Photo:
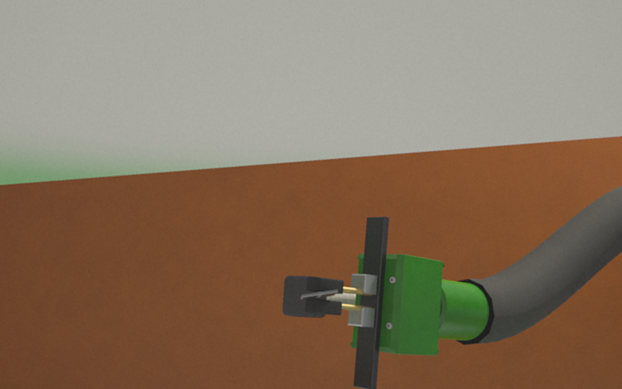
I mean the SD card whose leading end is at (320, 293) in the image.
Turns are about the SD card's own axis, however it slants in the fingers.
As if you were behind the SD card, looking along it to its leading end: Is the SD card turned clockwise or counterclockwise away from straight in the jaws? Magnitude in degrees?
13.6° clockwise

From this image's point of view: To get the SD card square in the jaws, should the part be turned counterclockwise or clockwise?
Clockwise

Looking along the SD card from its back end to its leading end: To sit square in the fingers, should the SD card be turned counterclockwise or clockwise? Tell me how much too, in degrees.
13.6° counterclockwise
